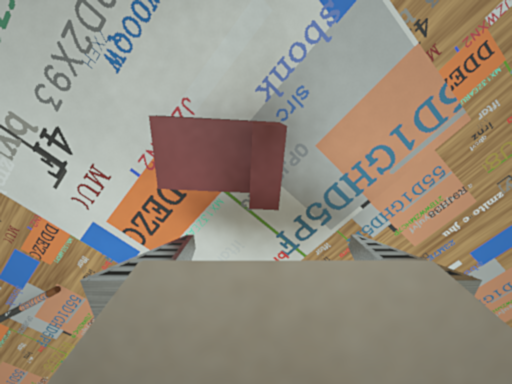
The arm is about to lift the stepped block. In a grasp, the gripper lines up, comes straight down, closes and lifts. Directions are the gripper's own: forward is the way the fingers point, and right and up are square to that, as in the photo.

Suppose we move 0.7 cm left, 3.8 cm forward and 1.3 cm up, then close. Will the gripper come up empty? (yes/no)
no

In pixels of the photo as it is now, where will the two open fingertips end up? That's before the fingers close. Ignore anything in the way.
[197, 195] and [322, 195]

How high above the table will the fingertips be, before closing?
2.0 cm
